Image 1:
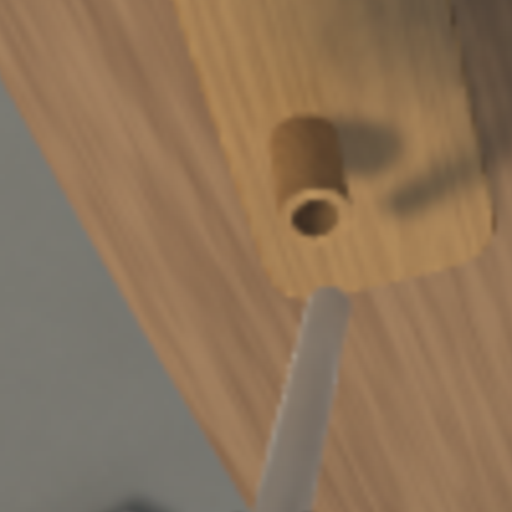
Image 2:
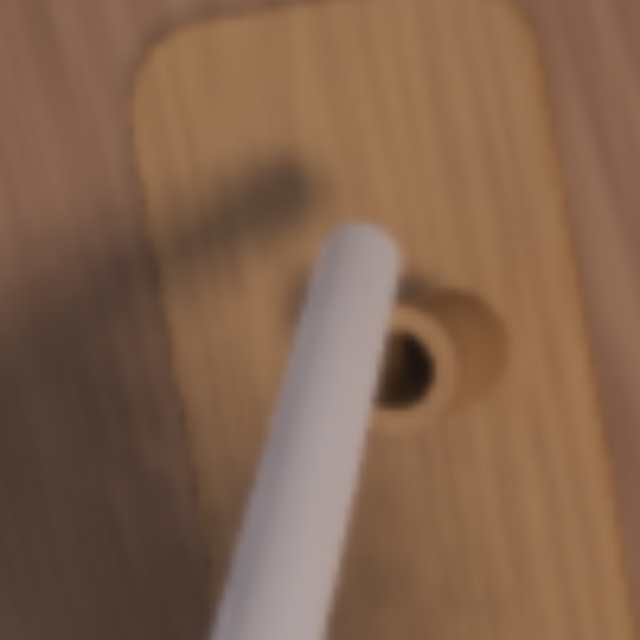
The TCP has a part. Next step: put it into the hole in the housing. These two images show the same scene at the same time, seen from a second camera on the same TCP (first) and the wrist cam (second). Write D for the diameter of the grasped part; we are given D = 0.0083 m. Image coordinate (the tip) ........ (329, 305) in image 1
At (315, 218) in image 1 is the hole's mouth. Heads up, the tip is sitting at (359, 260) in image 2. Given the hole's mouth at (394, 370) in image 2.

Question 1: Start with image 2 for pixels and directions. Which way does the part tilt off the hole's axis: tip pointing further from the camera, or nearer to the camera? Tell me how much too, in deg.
4° further
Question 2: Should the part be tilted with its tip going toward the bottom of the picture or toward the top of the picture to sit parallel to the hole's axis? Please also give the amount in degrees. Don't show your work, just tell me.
21° down
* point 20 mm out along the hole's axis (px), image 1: (326, 289)
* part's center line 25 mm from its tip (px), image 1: (315, 364)
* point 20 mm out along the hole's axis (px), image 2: (340, 391)
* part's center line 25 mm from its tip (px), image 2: (334, 363)
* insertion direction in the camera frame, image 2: [0.16, -0.11, 0.98]
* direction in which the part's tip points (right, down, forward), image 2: [-0.02, -0.43, 0.90]
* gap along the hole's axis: 11 mm
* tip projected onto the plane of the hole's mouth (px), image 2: (388, 254)
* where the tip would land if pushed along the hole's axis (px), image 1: (323, 268)
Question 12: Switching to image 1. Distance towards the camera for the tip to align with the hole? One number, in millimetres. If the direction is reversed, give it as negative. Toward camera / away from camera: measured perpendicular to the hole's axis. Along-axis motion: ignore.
12
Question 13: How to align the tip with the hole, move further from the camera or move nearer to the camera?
nearer
